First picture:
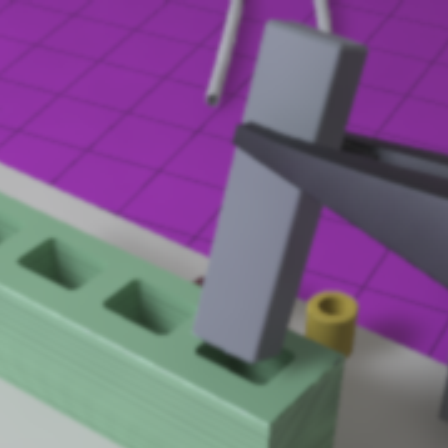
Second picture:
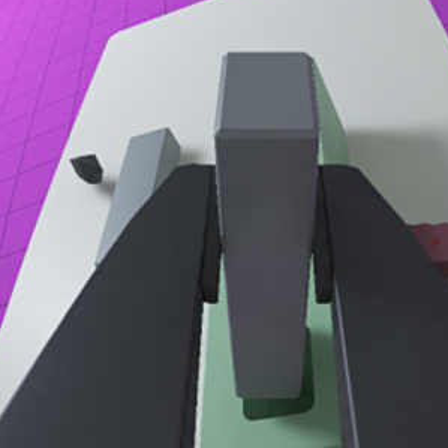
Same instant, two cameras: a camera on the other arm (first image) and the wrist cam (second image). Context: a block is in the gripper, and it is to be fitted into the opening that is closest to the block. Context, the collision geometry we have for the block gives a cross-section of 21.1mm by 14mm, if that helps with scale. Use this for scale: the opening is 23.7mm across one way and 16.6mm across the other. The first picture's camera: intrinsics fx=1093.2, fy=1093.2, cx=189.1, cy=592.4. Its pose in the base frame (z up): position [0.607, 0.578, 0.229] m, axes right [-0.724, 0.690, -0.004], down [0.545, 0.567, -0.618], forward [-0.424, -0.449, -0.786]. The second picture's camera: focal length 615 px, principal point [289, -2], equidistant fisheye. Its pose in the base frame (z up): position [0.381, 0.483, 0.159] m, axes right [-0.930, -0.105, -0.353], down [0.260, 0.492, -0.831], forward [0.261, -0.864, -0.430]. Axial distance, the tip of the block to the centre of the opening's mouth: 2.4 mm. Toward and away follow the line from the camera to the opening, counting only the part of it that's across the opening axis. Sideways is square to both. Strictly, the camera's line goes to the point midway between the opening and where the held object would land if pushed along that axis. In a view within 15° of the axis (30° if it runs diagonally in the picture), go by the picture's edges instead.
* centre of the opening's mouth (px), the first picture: [244, 353]
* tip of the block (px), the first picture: [235, 345]
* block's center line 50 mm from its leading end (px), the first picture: [286, 152]
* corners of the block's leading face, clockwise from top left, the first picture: [193, 335], [219, 328], [276, 356], [252, 364]
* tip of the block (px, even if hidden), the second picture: [267, 360]
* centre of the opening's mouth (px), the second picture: [277, 371]
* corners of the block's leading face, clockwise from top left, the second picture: [241, 326], [293, 326], [296, 396], [239, 396]
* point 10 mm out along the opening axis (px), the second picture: [260, 352]
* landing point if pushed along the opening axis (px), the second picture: [271, 365]
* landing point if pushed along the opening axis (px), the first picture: [235, 353]
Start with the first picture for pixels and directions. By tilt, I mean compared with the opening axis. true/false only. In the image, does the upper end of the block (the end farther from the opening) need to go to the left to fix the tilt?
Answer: true
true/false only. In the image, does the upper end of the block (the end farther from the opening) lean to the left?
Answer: false
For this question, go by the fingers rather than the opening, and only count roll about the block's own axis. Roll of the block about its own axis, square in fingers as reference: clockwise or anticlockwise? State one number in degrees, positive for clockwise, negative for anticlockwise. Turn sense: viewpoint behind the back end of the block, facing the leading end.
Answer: 0
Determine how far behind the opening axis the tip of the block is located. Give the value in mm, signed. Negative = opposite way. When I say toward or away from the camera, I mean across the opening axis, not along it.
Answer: 0.1
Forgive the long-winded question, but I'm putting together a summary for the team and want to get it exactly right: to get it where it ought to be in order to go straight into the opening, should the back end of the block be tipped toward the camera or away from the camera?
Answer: Toward
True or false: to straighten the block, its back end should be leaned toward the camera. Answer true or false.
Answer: true
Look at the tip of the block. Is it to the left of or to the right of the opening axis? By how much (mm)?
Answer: left, 2.6 mm
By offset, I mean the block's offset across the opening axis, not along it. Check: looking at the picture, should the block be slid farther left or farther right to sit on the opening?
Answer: Farther right
